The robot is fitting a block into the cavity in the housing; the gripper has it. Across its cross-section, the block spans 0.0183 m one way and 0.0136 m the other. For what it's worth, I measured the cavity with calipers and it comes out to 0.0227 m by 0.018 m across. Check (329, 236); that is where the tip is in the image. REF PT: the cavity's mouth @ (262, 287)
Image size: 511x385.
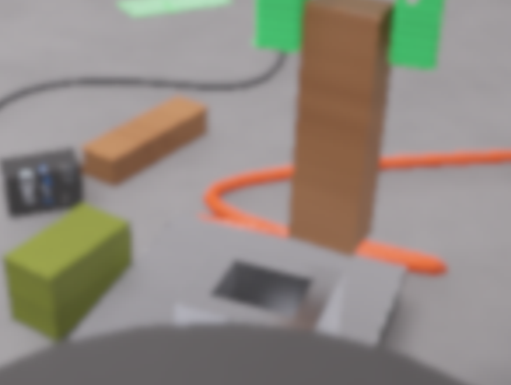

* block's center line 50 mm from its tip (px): (346, 56)
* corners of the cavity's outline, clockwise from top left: (234, 259), (314, 278), (292, 317), (208, 295)
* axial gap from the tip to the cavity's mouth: 11.5 mm
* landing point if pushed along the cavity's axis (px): (325, 272)
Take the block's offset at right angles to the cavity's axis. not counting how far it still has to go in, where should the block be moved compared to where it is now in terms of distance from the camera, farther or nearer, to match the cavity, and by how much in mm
nearer, 9.0 mm
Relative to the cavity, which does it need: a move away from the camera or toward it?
toward
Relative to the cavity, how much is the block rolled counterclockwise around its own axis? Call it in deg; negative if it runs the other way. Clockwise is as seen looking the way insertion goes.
-6.5
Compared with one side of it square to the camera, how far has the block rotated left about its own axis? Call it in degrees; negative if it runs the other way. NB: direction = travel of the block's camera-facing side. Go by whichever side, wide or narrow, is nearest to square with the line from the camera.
19.9
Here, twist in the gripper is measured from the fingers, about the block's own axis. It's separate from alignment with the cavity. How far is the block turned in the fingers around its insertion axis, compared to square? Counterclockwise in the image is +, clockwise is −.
-14.6°
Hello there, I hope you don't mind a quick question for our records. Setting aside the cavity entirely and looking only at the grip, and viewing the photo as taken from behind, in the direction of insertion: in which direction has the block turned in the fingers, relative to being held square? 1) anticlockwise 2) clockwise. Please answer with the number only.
2
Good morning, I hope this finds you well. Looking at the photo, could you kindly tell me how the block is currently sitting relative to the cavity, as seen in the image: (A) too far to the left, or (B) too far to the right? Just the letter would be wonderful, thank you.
B
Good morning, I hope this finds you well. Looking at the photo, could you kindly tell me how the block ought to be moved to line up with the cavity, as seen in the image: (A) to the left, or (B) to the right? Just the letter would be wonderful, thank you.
A
